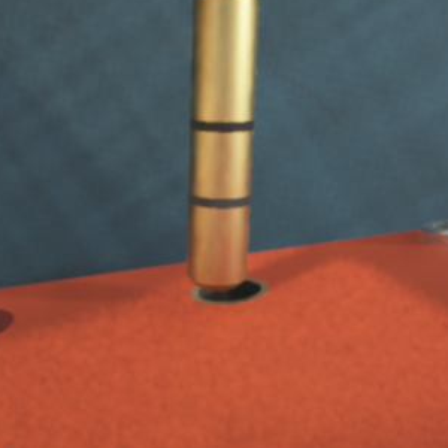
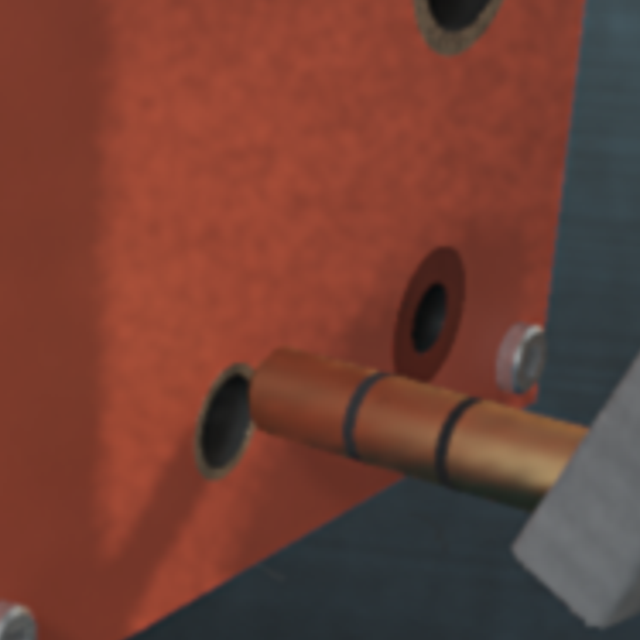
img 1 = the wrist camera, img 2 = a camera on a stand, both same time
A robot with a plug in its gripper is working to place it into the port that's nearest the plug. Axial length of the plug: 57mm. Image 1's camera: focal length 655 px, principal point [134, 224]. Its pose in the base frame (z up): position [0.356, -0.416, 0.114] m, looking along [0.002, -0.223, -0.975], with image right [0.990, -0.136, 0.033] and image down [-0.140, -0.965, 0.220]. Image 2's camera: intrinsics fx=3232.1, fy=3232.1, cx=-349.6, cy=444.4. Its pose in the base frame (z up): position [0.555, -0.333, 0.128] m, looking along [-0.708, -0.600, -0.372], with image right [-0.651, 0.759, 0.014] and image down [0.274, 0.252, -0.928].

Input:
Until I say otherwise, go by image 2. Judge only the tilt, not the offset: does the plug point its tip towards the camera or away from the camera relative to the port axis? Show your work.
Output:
If it were straight, the plug would be seen about 63° from end-on
It's seen about 55° from end-on
Its back end leans 63 - 55 = 8° towards the camera, so its tip points away from the camera
So: away
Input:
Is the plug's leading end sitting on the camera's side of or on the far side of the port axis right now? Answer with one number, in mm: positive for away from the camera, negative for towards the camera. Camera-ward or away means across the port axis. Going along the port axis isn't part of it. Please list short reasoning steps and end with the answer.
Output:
Image 2: tip at [266, 387], port at [226, 421]
Image 1: tip at [216, 283], port at [229, 290]
Let g be the gap along the axis, d the offset away from image 2's camera, and s the offset downward in image 2
s ≈ -3.1 mm
In image 2 it looks 2.0 mm out along the axis: 0.89 g + 0.46 d = 2.0
In image 1 it looks -1.3 mm across the axis (right is positive): -0.96 d + 0.27 s = -1.3
Solving: g = 2.0 mm, d = 0.5 mm
So: +0.5
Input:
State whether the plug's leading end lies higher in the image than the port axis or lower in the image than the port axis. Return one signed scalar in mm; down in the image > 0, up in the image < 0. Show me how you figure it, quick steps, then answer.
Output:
Tip at [266, 387], port at [226, 421]
Gap along the axis ≈ 2.0 mm
Pushed straight in, it lands at [242, 380]
Its miss has a component of 43.9 px up in the image
Scale that way ≈ 14.07 px/mm
Offset = 43.9 / 14.07 = 3.1 mm
So: -3.1
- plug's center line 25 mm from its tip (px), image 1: [224, 40]
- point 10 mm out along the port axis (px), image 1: [219, 203]
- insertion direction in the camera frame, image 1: [0.14, 0.97, 0.22]
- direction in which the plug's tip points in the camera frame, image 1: [0.00, 0.96, 0.27]
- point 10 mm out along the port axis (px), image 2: [351, 457]
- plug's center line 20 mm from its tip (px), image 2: [507, 456]
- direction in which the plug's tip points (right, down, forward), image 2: [-0.66, -0.24, 0.71]
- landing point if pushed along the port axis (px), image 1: [218, 300]
